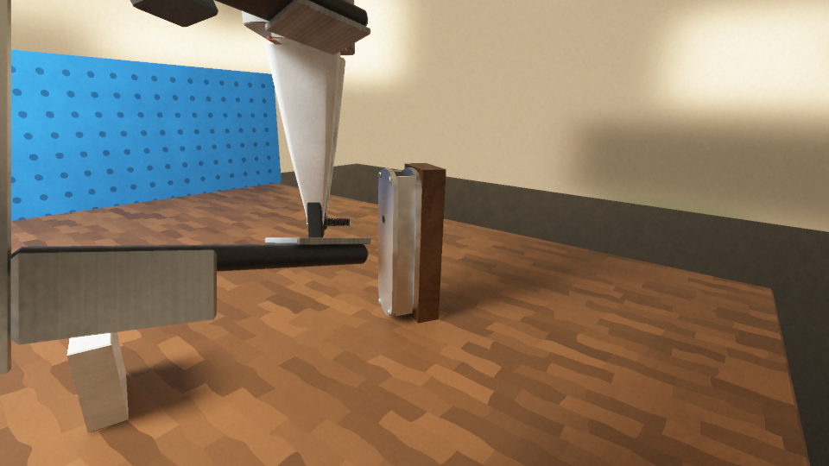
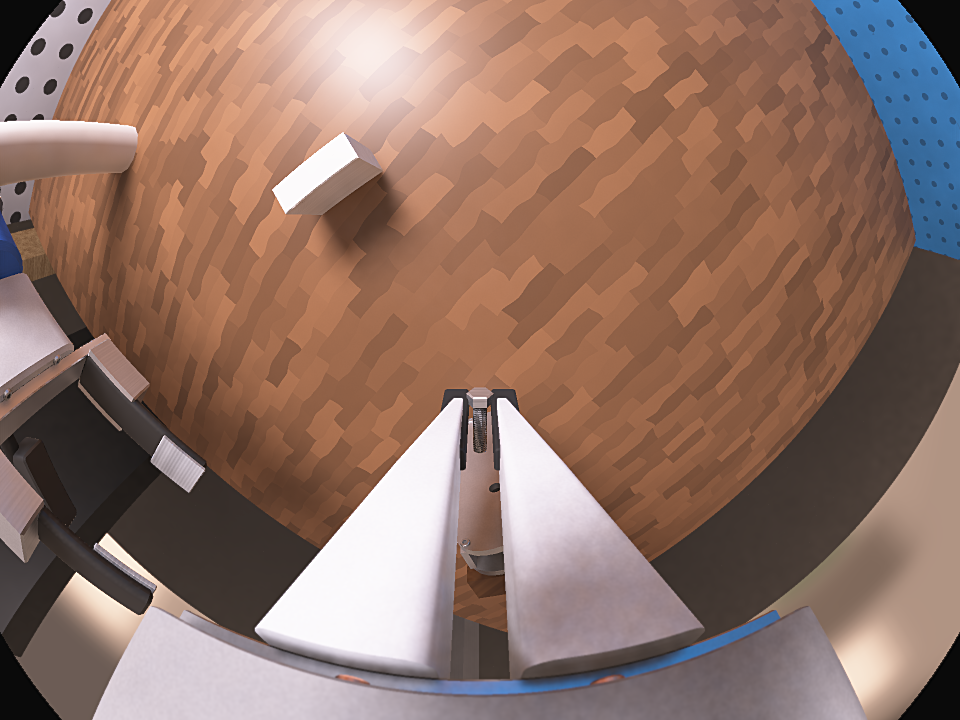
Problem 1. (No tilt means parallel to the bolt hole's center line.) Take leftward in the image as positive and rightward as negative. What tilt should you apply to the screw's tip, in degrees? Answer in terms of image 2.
-17.4°

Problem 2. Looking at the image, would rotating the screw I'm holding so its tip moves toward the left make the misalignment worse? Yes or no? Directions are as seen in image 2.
Yes

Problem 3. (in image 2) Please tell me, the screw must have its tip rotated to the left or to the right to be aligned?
To the right.

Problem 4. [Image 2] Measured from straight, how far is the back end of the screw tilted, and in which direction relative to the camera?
4.4°, toward the camera

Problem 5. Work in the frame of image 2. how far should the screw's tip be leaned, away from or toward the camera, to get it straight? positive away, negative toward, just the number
-4.4°

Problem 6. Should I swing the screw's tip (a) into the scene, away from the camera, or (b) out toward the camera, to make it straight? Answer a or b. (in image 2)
b
